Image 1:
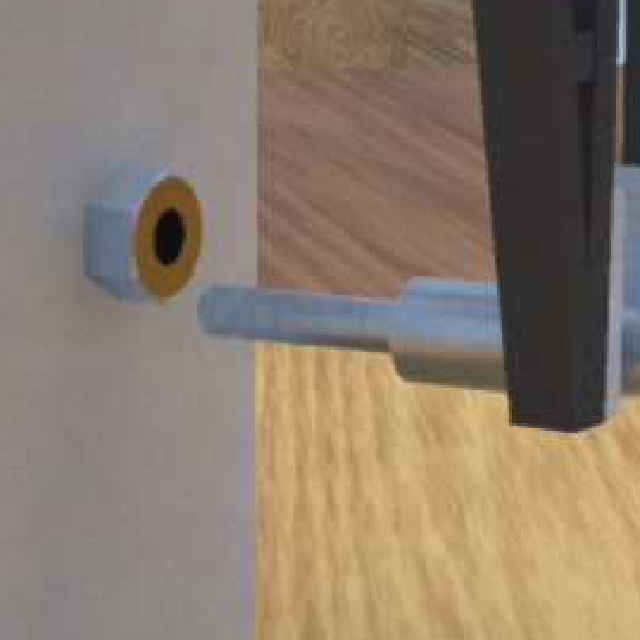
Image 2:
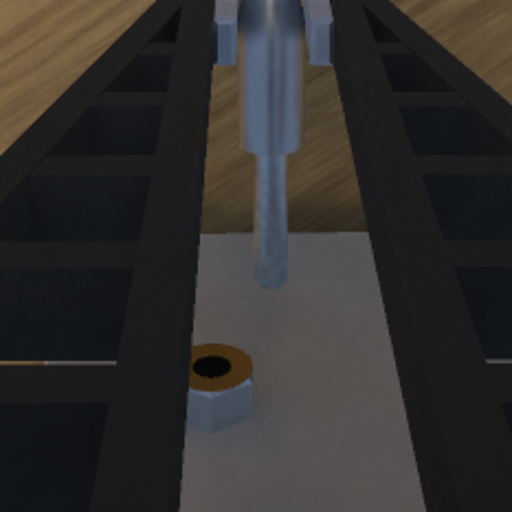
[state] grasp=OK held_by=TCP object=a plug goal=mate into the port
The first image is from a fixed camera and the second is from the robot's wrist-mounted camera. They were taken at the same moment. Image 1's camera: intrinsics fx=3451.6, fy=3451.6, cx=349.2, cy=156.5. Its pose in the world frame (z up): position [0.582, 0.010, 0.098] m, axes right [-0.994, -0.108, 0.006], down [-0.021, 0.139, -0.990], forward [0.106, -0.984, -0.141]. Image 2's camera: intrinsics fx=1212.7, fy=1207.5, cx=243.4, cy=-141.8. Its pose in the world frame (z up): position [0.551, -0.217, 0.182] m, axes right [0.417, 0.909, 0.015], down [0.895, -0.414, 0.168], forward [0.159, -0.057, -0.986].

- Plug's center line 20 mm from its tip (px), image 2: (270, 125)
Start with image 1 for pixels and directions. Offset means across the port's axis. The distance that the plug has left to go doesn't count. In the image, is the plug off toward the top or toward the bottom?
Bottom
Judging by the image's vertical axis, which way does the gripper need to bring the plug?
Up
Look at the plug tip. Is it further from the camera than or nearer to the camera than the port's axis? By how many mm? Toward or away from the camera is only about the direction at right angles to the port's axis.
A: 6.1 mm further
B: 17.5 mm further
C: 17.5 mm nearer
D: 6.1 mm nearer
D
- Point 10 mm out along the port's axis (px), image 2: (211, 287)
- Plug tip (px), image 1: (208, 309)
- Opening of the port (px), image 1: (168, 237)
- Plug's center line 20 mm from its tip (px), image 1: (440, 332)
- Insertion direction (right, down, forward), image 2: [0.00, 0.99, 0.17]
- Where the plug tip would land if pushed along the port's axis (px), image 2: (270, 347)
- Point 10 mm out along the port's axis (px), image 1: (277, 248)
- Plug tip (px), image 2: (270, 284)
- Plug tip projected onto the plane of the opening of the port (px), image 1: (118, 298)
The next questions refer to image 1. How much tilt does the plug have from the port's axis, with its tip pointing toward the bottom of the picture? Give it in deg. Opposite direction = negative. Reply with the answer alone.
1
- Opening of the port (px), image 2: (211, 366)
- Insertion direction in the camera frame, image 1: [-0.86, -0.08, 0.50]
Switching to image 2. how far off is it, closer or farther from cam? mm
farther, 3.9 mm
